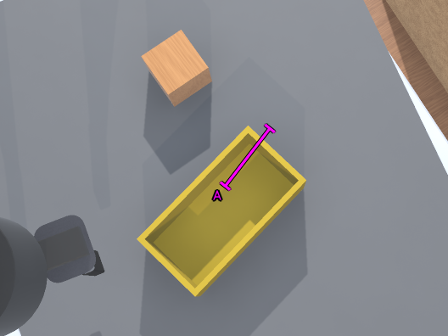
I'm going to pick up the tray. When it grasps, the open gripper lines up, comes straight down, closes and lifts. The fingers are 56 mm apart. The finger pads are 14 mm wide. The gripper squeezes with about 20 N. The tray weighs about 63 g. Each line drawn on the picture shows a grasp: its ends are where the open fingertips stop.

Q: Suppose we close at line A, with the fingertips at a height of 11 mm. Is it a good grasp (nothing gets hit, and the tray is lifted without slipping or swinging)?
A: Yes.
